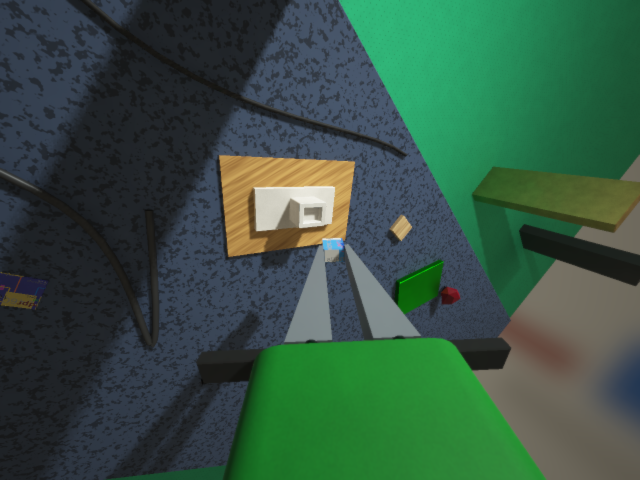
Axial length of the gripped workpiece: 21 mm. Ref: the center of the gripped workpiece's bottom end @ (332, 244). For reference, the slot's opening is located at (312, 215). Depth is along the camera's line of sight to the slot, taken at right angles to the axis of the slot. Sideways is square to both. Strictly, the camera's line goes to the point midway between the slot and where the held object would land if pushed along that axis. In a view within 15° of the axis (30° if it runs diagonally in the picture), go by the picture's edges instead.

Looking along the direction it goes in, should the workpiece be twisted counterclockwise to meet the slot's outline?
No.
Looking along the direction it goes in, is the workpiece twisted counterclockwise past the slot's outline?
Yes.
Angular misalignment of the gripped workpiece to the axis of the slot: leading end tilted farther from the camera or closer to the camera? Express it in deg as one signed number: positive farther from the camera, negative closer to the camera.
21
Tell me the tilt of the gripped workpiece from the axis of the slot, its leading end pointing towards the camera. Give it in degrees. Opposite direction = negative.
-21
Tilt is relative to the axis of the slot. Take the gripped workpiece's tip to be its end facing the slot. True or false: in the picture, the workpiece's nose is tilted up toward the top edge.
True
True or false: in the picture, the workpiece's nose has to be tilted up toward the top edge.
False
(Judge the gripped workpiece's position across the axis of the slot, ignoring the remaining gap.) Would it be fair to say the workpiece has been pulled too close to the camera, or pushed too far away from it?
pushed
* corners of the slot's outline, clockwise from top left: (304, 208), (321, 207), (320, 221), (303, 223)
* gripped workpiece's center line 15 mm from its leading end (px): (333, 252)
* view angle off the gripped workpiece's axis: 25 deg
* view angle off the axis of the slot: 31 deg
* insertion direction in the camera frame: [-0.46, -0.37, 0.80]
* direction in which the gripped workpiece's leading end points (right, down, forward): [-0.03, -0.41, 0.91]
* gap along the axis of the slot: 32.6 mm
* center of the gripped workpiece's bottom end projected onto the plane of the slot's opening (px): (315, 231)
